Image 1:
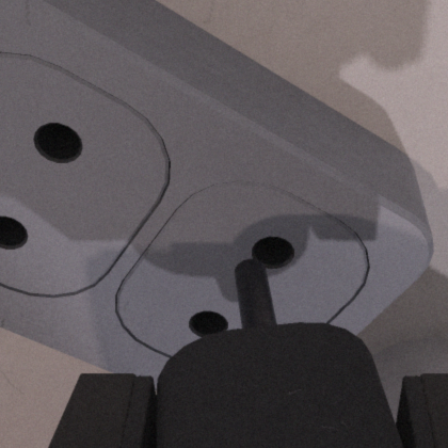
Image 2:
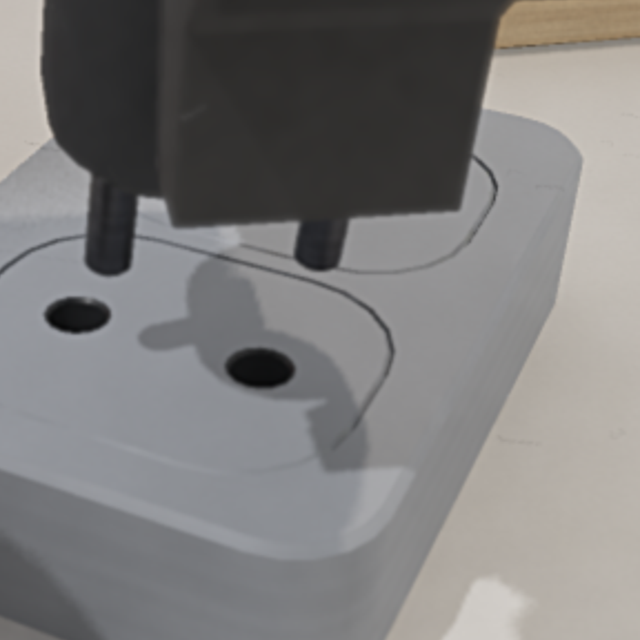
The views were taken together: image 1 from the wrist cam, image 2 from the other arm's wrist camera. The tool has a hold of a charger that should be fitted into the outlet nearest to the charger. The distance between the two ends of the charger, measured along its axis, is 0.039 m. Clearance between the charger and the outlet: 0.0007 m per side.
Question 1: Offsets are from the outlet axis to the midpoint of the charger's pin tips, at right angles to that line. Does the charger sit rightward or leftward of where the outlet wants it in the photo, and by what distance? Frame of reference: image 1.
Rightward, 2.0 mm
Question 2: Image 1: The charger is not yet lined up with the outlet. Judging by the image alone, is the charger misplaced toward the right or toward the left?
Toward the right
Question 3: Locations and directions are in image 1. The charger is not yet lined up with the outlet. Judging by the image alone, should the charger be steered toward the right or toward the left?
Toward the left
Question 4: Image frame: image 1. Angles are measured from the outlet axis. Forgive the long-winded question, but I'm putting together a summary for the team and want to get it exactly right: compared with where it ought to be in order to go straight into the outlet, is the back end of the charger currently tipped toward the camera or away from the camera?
Toward
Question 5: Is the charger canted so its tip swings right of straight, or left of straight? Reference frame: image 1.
Left
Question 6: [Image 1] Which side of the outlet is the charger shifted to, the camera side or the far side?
The camera side, 3.8 mm.
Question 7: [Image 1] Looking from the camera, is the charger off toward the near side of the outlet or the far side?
Near side
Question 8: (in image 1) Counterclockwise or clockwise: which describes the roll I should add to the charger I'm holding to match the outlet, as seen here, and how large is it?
Clockwise, 34°.
